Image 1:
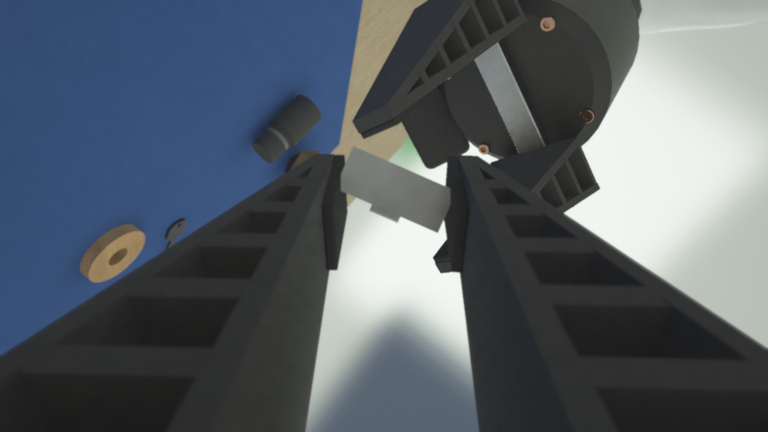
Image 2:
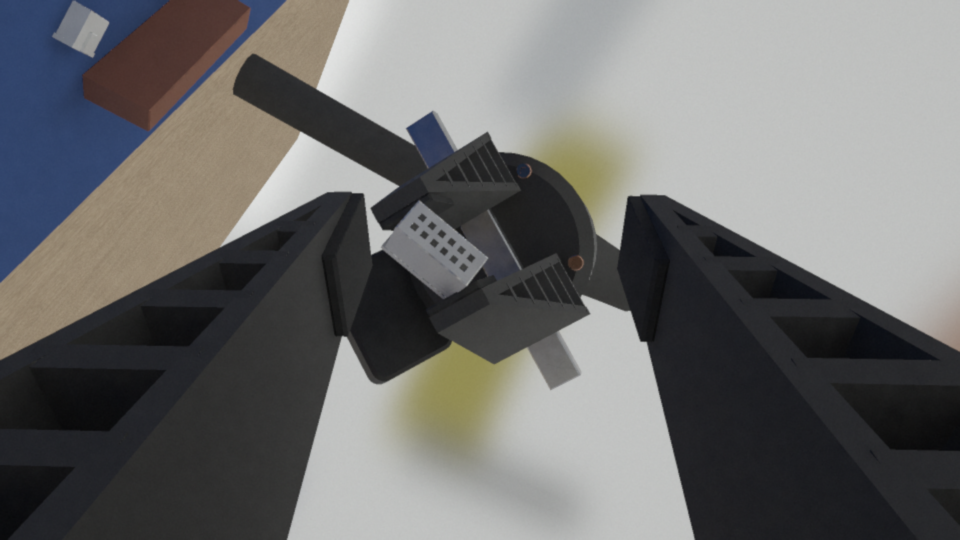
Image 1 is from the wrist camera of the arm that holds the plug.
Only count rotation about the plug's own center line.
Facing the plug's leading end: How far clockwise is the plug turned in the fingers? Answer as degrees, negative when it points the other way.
-22.9

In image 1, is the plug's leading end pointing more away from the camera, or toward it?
Away

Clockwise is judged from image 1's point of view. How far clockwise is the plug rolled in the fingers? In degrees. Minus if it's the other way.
22.9
